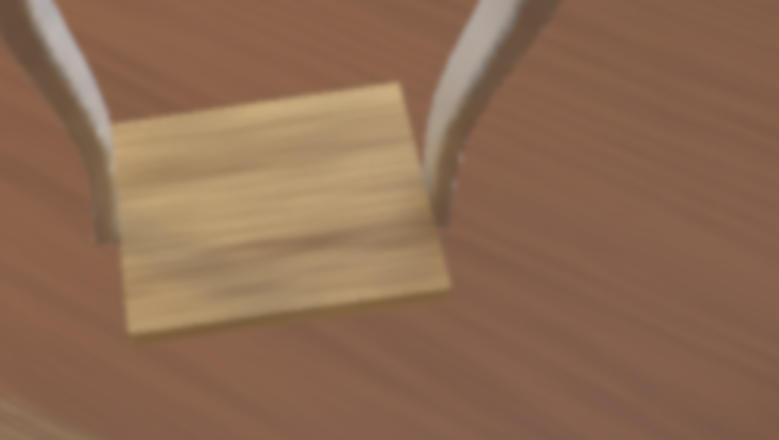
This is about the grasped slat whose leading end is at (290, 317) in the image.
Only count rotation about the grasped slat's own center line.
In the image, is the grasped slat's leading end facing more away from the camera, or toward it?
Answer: toward
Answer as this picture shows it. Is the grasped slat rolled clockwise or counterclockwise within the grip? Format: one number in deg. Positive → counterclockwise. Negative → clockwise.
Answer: 5
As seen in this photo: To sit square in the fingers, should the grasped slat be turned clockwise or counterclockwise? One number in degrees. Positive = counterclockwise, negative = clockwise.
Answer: -5
